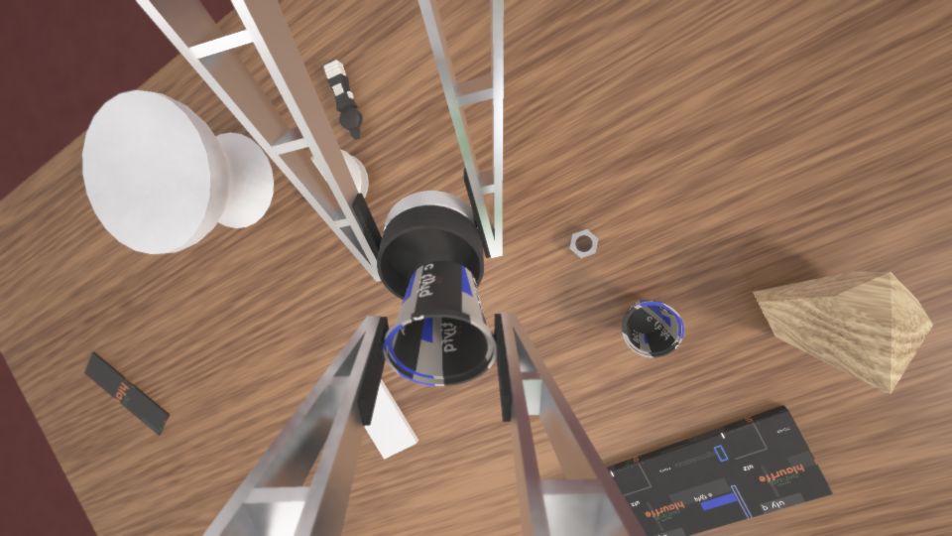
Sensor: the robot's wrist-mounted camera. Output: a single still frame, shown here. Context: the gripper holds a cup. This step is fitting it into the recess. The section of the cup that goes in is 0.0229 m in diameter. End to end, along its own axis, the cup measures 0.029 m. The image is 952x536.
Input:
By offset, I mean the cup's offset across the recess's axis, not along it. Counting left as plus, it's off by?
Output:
-5 mm
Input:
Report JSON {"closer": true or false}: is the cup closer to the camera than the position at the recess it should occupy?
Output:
{"closer": true}
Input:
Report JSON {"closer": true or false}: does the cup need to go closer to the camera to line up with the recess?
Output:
{"closer": false}
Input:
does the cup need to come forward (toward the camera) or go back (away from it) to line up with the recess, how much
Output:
back, 1 mm
